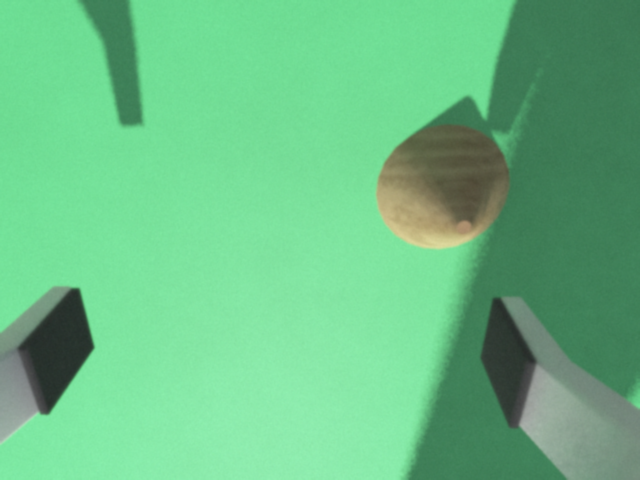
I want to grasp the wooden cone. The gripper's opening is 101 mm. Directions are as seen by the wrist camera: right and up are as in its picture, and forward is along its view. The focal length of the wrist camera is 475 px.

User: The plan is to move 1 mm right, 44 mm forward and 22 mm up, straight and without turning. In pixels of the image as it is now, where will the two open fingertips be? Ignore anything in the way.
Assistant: [153, 234] and [444, 240]

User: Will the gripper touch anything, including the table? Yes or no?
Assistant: Yes
